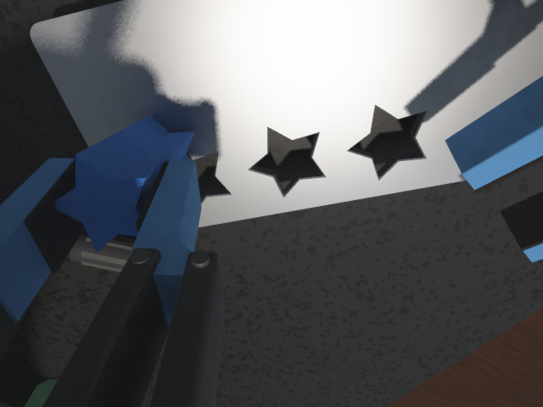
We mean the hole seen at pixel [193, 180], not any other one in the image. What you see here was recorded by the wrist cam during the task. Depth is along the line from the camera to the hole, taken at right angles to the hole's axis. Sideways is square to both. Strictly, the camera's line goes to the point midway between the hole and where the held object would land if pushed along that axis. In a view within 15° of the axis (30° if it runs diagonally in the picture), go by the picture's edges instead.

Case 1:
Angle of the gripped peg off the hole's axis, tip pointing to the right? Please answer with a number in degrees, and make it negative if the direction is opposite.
+7
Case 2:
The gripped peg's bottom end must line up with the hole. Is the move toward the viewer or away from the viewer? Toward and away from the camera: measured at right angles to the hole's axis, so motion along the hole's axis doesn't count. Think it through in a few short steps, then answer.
Tip at (165, 152), hole at (193, 180)
Gap along the axis ≈ 3.1 mm
Pushed straight in, it lands at (167, 149)
Its miss has a component of 16.9 px toward the viewer
Scale that way ≈ 1.71 px/mm
Offset = 16.9 / 1.71 = 9.9 mm
=> away
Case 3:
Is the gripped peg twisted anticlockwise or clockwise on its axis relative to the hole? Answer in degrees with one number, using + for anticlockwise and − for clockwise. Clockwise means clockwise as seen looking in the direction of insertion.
-13
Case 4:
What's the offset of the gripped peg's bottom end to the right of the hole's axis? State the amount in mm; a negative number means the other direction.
-17.9
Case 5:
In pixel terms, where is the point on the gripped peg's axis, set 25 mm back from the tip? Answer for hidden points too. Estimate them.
(147, 168)
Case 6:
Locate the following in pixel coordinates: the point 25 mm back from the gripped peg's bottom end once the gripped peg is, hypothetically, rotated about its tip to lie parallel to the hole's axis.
(151, 177)
